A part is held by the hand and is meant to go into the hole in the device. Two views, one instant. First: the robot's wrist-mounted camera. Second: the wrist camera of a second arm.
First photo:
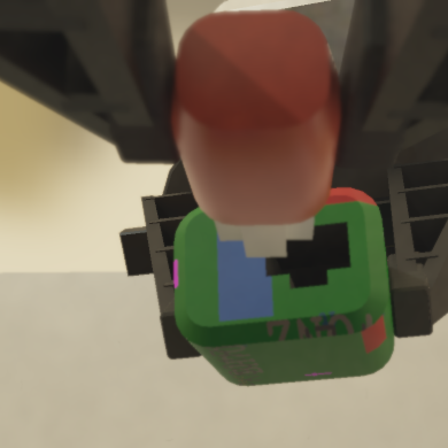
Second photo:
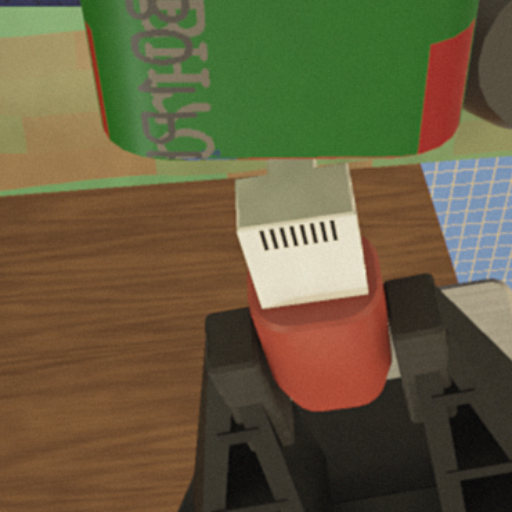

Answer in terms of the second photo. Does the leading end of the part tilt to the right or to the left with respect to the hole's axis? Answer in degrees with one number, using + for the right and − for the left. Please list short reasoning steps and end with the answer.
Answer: Leading end at (293, 195)
30 mm back along its center line: (329, 342)
If it were straight, that would be at (293, 372)
The difference has a component of 35.5 px to the right
At about 8.26 px/mm, that's 35.5 / 8.26 = 4.3 mm
Its rear end leans asin(4.3 / 30) = 8° that way, so its leading end points to the left
Answer: -8
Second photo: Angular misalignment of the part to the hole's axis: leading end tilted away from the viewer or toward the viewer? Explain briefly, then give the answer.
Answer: Leading end at (293, 195)
30 mm back along its center line: (329, 342)
If it were straight, that would be at (293, 372)
The difference has a component of 27.9 px away from the viewer
At about 6.83 px/mm, that's 27.9 / 6.83 = 4.1 mm
Its rear end leans asin(4.1 / 30) = 8° that way, so its leading end points toward the viewer
Answer: toward
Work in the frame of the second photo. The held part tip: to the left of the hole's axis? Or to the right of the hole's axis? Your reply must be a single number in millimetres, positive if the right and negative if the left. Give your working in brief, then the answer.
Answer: Leading end at (293, 195), hole at (332, 100)
Gap along the axis ≈ 12.2 mm
Pushed straight in, it lands at (293, 100)
Its miss has a component of 39.0 px to the left
Scale that way ≈ 11.05 px/mm
Offset = 39.0 / 11.05 = 3.5 mm
Answer: -3.5
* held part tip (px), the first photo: (265, 215)
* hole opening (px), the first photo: (306, 249)
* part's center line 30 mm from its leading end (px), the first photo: (256, 109)
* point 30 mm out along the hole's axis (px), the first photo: (267, 138)
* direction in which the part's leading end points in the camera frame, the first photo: [0.03, 0.18, 0.98]
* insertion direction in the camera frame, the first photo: [0.18, 0.30, 0.94]
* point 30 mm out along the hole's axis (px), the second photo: (324, 309)
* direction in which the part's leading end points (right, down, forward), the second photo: [-0.15, -0.63, -0.77]
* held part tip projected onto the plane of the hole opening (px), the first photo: (281, 252)
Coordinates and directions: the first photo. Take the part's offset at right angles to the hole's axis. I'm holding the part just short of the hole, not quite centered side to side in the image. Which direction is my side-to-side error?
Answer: Leftward.
